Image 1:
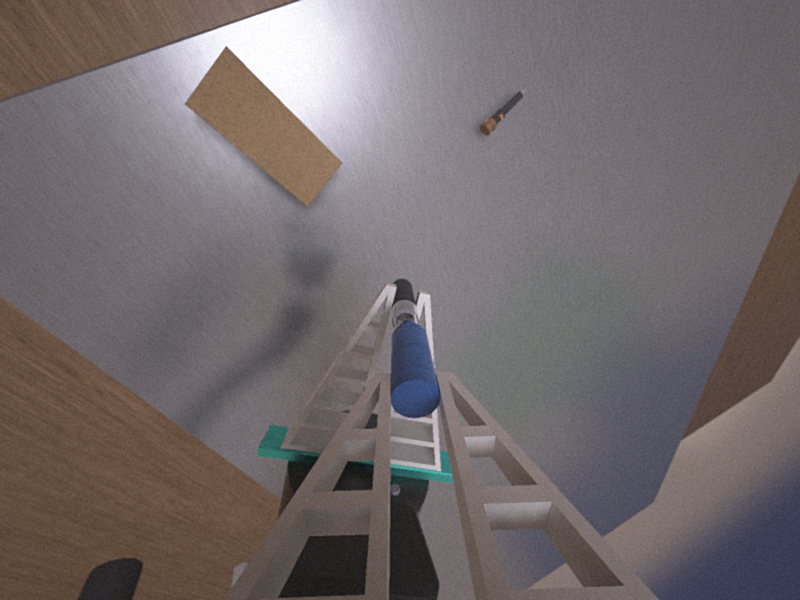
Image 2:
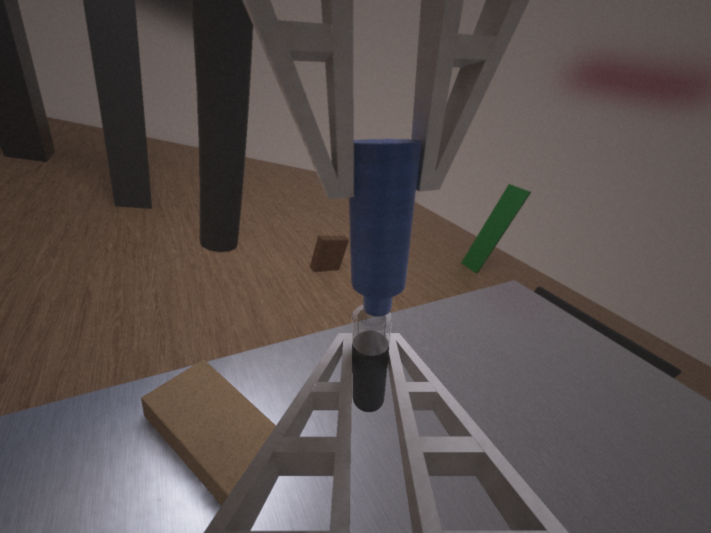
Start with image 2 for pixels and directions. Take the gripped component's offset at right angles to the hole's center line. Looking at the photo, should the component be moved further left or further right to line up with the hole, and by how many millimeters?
Further left, 1.3 mm

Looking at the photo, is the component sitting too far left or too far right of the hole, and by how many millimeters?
Too far right, 1.3 mm
